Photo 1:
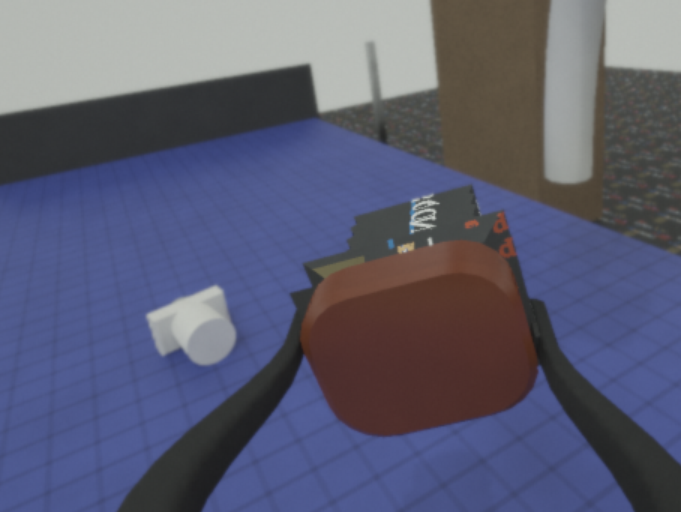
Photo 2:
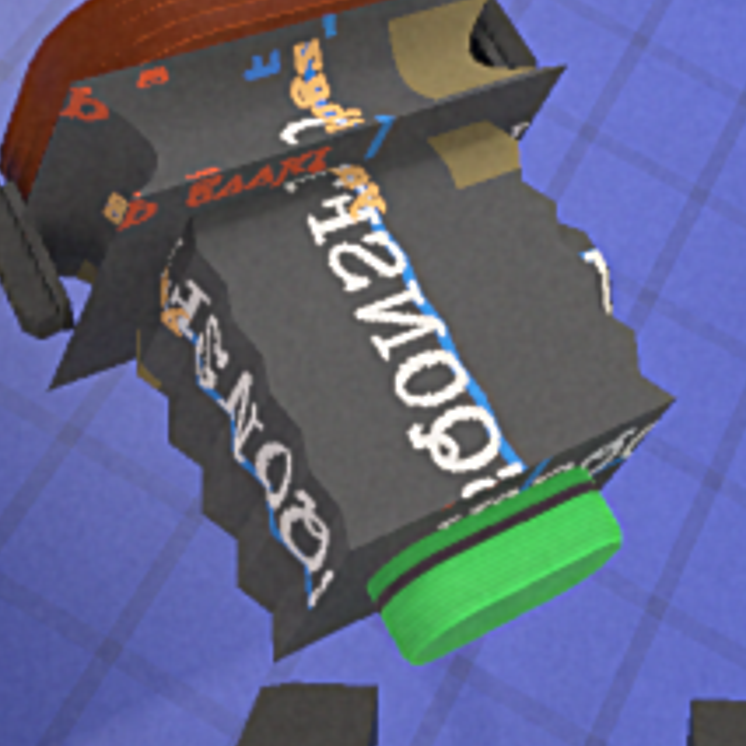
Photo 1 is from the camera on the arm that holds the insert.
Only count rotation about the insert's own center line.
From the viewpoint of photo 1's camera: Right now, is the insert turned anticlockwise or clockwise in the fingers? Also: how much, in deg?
18 degrees anticlockwise
